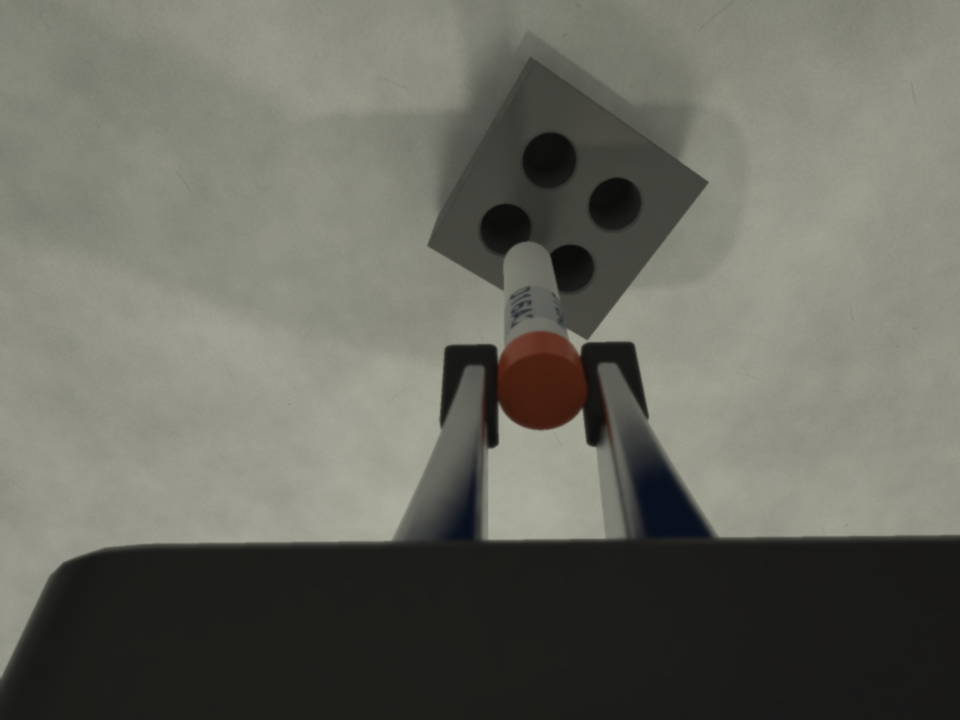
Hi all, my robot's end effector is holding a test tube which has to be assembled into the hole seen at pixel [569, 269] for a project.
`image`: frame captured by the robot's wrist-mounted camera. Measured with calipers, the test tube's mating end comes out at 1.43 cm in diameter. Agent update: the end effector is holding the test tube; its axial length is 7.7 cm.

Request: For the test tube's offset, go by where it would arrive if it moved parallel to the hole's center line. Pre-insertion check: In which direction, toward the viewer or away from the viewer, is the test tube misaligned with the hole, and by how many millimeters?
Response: Toward the viewer, 8.2 mm

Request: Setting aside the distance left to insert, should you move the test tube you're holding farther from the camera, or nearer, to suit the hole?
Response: Farther

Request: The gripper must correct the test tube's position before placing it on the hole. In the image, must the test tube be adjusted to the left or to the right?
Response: To the right

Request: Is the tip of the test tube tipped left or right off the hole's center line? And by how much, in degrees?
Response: 0°
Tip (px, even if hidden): (527, 263)
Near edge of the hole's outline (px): (565, 245)
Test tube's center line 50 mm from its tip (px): (535, 334)
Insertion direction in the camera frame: [0.02, -0.47, 0.88]
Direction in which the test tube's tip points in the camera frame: [0.02, -0.47, 0.88]
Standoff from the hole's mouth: 9.9 mm
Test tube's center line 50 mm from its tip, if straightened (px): (535, 334)
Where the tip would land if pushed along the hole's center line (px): (526, 253)
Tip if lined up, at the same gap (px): (572, 280)
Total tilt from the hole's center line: 0°
